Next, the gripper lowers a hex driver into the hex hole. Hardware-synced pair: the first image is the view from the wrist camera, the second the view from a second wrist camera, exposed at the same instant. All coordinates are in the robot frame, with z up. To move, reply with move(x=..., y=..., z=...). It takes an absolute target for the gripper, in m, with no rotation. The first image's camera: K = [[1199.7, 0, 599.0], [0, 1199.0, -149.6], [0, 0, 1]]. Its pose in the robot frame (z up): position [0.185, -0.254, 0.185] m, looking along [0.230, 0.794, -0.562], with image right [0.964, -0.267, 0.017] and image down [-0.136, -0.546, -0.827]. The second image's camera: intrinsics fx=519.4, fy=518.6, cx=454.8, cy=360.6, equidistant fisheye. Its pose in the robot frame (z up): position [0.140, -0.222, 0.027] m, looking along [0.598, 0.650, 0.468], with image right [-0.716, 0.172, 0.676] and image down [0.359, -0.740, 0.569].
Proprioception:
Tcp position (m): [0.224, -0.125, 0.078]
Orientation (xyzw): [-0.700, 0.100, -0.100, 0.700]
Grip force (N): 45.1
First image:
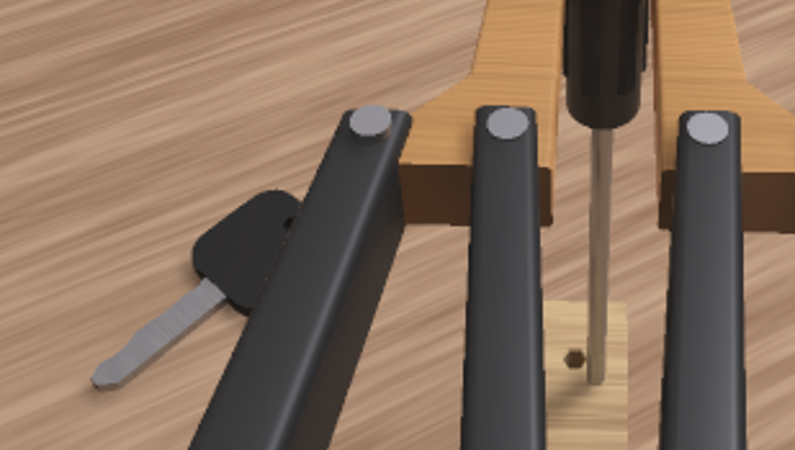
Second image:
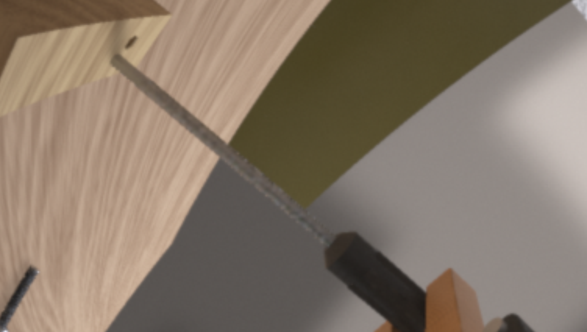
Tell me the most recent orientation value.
[-0.700, 0.100, -0.100, 0.700]

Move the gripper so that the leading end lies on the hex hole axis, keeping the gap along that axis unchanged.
move(x=0.221, y=-0.120, z=0.078)

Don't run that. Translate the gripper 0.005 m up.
move(x=0.224, y=-0.125, z=0.083)
